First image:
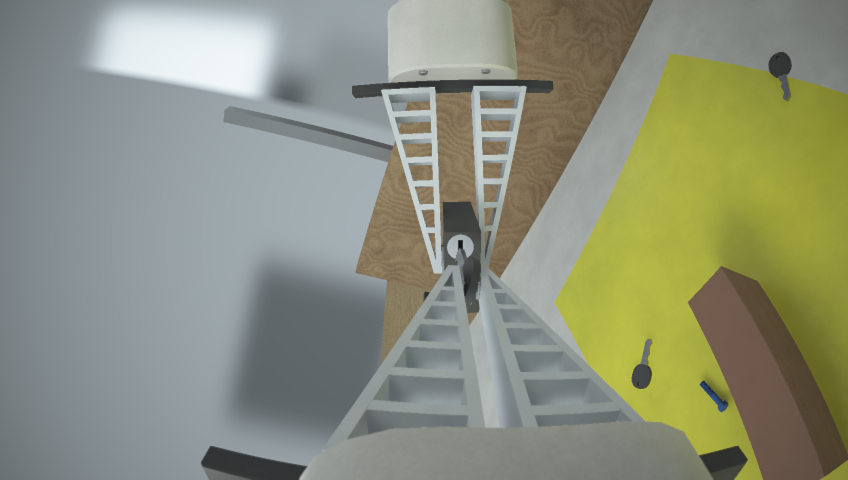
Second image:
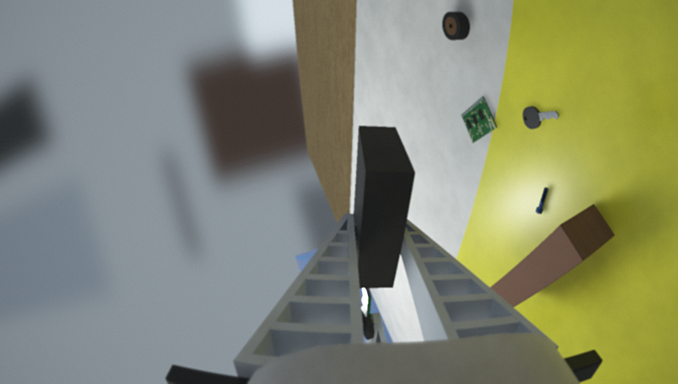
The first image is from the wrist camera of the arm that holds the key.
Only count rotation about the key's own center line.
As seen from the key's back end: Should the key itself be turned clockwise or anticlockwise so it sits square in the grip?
Anticlockwise

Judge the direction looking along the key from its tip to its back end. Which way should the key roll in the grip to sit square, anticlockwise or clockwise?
Clockwise

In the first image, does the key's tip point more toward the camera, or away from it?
Away
